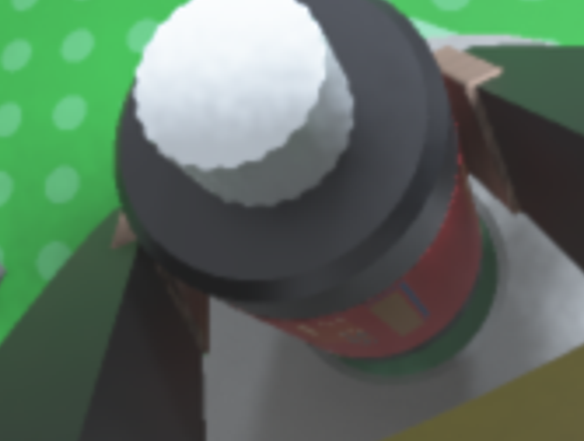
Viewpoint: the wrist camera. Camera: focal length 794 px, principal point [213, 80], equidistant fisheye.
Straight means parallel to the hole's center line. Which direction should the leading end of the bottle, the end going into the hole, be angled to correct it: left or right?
left
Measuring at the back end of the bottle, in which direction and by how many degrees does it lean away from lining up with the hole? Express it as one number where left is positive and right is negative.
+3°
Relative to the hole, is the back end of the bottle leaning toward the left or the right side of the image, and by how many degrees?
Toward the left side, 3 degrees
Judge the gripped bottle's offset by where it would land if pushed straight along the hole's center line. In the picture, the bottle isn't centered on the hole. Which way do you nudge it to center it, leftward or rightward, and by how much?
Rightward, 1.9 mm
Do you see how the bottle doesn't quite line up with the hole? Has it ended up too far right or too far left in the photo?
It's ended up too far left.
